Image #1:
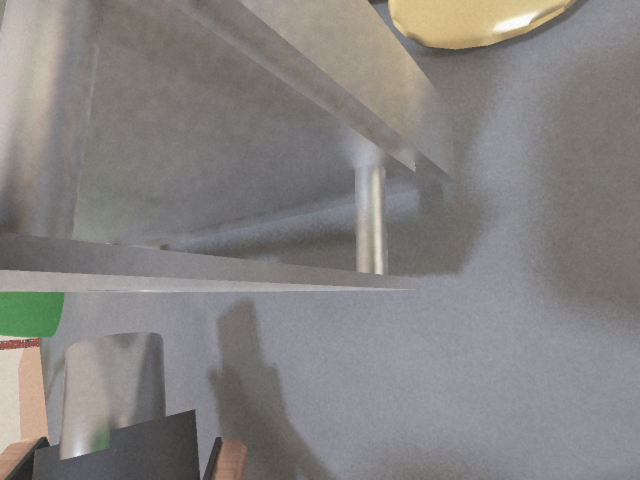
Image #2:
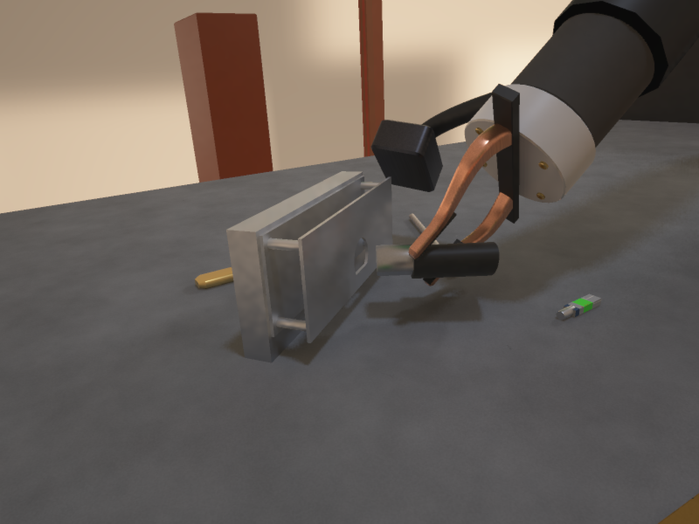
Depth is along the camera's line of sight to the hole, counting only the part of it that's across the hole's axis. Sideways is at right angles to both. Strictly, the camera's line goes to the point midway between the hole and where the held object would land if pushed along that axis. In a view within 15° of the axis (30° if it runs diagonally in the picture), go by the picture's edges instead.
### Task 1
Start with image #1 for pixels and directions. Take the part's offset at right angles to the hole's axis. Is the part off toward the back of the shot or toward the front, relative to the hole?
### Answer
Toward the back
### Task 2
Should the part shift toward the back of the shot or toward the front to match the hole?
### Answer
Toward the front
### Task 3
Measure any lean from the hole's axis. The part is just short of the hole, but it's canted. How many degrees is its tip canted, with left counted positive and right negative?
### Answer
+5°
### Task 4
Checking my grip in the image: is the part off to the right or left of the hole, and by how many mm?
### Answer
Left, 4.6 mm
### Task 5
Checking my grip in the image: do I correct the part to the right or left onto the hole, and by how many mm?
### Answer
Right, 4.6 mm
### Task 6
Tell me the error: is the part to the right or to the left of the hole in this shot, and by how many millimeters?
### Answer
To the left, 4.6 millimeters
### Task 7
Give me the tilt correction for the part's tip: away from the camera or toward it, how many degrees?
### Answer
Toward the camera, 18°
